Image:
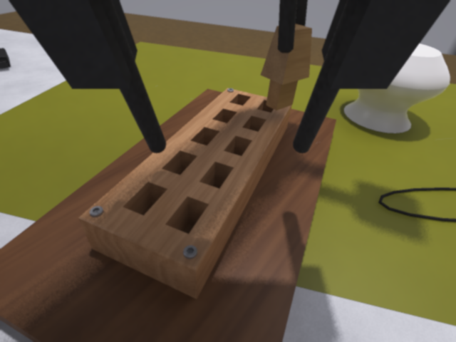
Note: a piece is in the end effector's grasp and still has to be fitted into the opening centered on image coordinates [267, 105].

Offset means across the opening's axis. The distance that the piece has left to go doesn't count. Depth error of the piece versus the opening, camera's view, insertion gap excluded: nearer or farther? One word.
nearer
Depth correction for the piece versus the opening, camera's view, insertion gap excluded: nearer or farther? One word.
farther
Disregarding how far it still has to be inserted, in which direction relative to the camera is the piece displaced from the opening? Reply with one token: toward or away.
toward
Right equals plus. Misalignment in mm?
9 mm
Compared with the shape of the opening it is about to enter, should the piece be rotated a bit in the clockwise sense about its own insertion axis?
No
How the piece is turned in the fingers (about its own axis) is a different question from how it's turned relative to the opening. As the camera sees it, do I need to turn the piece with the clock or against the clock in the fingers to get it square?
against
